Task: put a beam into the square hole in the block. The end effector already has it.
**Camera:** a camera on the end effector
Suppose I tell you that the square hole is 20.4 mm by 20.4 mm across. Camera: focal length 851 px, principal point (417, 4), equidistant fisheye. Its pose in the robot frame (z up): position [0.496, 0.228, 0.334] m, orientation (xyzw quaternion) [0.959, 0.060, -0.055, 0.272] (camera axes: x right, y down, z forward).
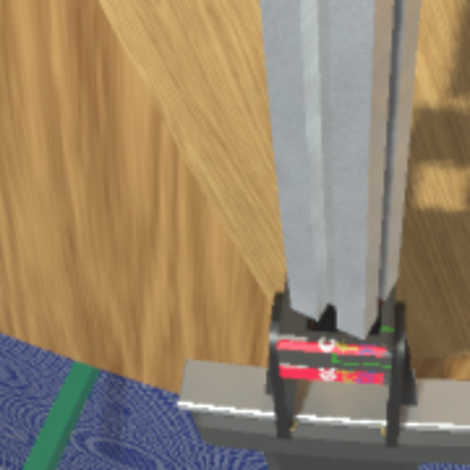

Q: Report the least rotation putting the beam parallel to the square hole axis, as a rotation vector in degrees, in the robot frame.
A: [0, 0, 0]

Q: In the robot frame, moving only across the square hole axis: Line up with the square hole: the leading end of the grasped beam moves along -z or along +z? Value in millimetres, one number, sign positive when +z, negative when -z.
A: -9.8

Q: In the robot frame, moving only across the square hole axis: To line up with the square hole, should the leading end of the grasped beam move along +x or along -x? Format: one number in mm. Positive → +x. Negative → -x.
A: -2.0

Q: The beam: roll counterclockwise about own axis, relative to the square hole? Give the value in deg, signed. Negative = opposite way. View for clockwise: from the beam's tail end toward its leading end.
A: -22

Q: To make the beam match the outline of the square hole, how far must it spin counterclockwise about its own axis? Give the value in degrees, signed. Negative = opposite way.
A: 22

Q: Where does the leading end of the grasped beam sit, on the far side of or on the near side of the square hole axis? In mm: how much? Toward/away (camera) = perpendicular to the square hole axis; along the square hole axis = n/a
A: Near side, 10.1 mm

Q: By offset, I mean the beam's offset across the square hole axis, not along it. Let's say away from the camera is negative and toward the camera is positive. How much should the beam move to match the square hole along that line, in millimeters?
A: -10.1 mm

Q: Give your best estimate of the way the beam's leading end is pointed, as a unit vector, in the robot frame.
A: [0.00, -0.99, -0.17]
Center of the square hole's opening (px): (345, 301)
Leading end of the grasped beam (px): (345, 293)
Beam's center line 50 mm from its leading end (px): (344, 176)
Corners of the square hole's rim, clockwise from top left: (313, 268), (383, 273), (380, 335), (305, 330)
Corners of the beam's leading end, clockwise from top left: (327, 248), (397, 277), (364, 340), (291, 308)
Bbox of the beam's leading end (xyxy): [291, 248, 397, 340]
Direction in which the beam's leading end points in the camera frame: [-0.06, 0.75, 0.66]
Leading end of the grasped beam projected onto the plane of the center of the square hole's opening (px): (345, 333)
